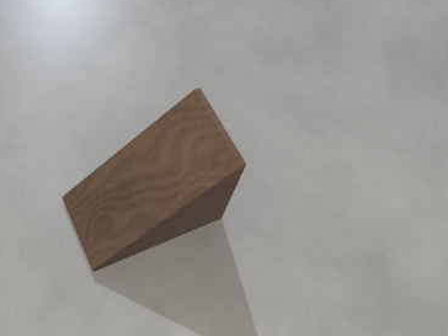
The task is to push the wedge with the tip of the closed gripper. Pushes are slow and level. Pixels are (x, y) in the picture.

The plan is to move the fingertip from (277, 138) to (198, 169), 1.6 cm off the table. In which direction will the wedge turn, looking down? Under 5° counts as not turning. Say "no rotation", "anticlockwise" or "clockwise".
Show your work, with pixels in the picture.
In the picture, it goes mostly left.
The center of mass is at (162, 184).
The push's line passes through the center of mass.
Pushing left, through the center of mass, slides it with almost no turn.
Answer: no rotation
